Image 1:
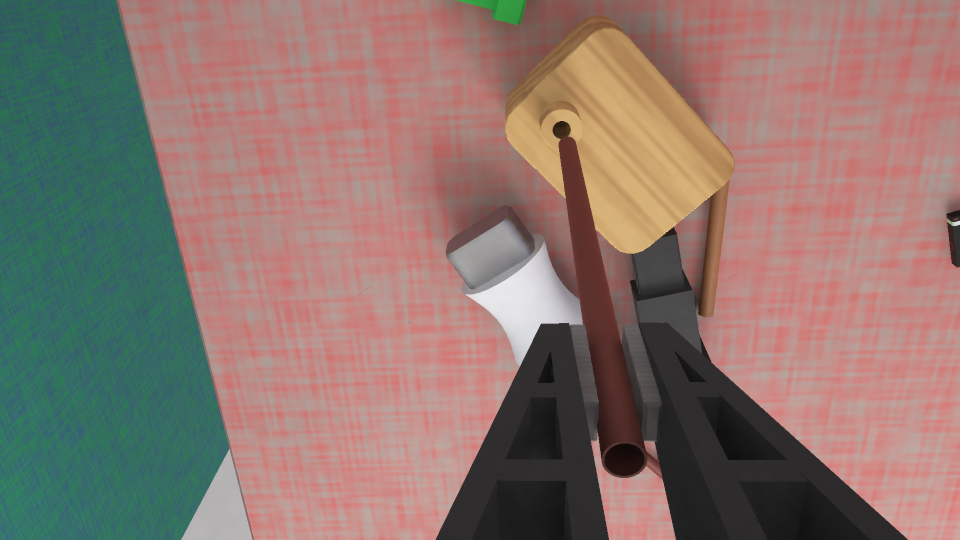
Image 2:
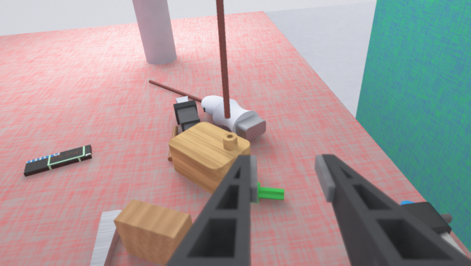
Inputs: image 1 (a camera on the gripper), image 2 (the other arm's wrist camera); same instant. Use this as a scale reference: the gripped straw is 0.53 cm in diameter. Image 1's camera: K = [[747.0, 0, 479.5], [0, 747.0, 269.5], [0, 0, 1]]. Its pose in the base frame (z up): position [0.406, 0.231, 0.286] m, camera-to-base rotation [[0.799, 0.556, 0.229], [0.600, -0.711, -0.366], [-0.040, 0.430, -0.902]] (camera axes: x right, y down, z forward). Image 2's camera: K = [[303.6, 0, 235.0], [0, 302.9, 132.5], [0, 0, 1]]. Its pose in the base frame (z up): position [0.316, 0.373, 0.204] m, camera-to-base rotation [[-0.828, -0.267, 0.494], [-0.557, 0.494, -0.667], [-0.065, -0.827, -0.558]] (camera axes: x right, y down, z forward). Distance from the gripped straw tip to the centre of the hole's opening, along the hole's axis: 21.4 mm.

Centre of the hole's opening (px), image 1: (561, 130)
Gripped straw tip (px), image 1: (567, 145)
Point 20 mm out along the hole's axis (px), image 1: (565, 147)
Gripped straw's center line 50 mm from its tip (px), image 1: (576, 196)
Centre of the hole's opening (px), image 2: (229, 136)
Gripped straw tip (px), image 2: (227, 117)
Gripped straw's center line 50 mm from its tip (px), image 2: (223, 64)
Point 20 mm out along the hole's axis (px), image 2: (228, 117)
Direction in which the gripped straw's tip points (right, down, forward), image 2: [0.04, 0.81, 0.58]
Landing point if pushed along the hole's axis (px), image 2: (229, 137)
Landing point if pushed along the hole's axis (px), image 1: (563, 126)
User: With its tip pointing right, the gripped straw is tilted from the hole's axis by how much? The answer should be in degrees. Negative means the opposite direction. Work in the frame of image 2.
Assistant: -1
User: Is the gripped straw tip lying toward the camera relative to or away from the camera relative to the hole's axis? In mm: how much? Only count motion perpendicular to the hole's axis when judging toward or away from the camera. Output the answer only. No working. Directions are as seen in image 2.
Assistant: Toward, 1.1 mm
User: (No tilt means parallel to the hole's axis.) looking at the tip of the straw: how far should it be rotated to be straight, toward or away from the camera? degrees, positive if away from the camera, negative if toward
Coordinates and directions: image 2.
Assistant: -2°
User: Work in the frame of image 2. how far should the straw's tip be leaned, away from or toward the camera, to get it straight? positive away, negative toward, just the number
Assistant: -2°
